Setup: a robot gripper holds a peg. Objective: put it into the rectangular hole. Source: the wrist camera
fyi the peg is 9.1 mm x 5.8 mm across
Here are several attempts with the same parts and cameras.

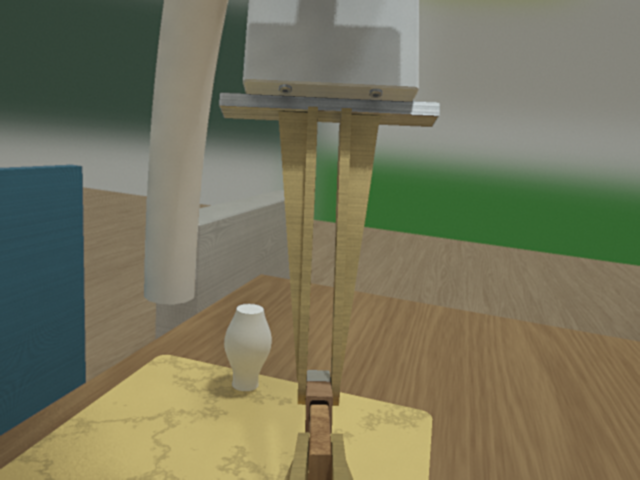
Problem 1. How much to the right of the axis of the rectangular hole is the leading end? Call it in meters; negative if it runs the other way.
0.000

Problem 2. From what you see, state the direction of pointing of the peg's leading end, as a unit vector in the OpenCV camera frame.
[-0.01, -0.01, 1.00]

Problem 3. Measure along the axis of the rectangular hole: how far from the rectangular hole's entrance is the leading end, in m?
0.004 m

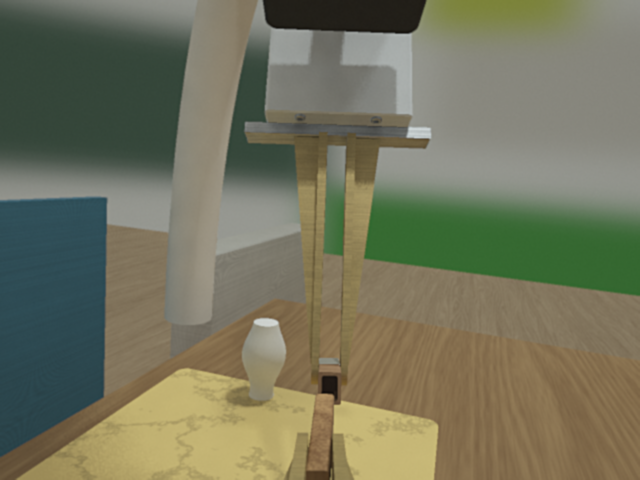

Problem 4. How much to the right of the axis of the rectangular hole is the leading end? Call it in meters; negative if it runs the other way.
-0.002

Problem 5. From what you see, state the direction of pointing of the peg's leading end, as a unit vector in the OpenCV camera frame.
[0.06, -0.22, 0.97]

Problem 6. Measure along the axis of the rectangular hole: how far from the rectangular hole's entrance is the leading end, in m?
Can't tell exactly from nearly end-on: roughly 0.016 to 0.036 m. A side view would help.
